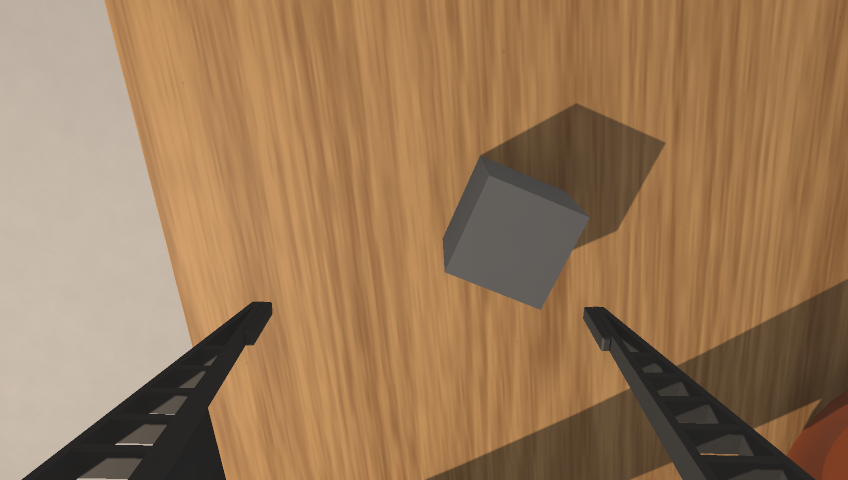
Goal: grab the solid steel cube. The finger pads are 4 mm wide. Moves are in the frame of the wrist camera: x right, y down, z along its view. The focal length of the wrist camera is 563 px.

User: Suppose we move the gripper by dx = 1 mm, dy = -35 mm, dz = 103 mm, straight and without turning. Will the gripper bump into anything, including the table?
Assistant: No

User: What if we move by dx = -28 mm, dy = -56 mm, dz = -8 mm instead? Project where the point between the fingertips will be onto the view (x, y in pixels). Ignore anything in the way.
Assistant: (327, 114)
